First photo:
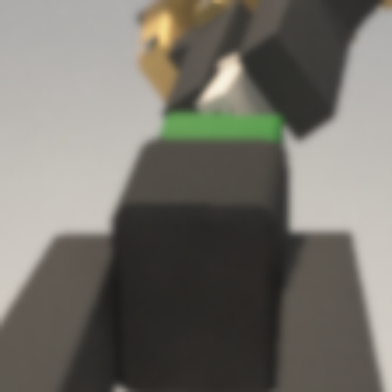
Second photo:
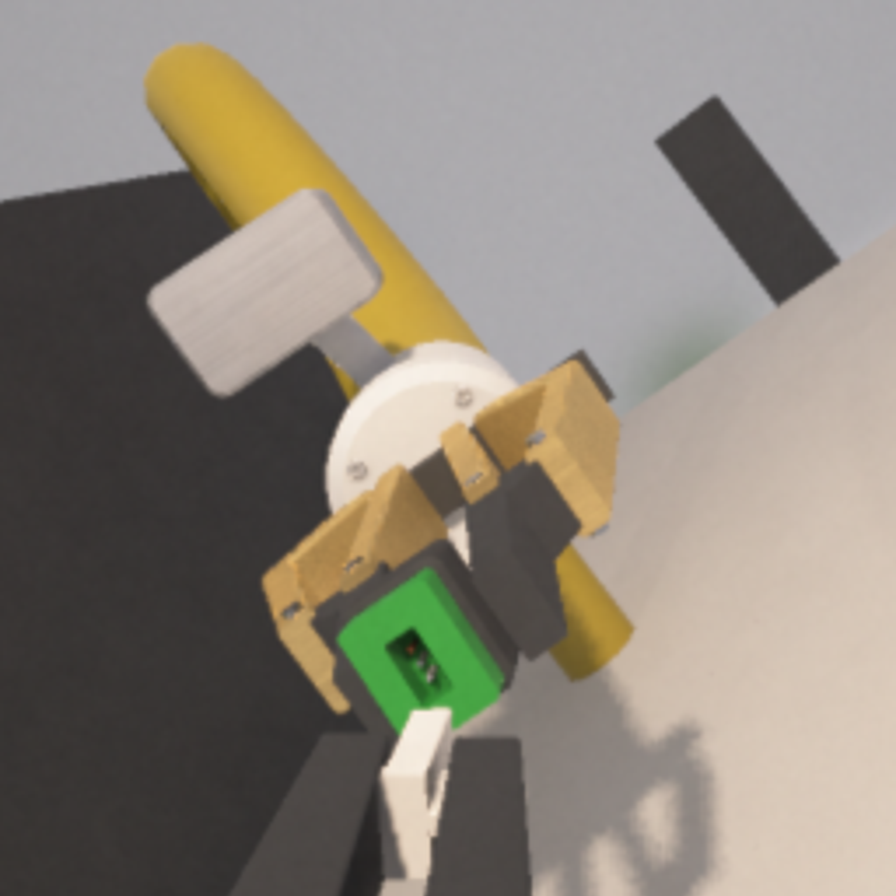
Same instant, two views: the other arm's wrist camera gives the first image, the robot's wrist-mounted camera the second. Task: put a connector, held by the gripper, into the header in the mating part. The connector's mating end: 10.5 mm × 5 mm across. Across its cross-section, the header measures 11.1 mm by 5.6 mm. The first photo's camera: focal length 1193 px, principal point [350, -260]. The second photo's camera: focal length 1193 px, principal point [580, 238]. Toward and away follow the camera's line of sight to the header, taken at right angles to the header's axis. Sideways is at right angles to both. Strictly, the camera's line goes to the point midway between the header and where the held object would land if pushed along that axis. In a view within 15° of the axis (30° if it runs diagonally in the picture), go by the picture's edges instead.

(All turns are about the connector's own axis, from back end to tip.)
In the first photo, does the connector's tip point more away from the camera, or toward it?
toward
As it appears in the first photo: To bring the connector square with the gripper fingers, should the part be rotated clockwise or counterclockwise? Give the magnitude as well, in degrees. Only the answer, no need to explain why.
counterclockwise, 6 degrees
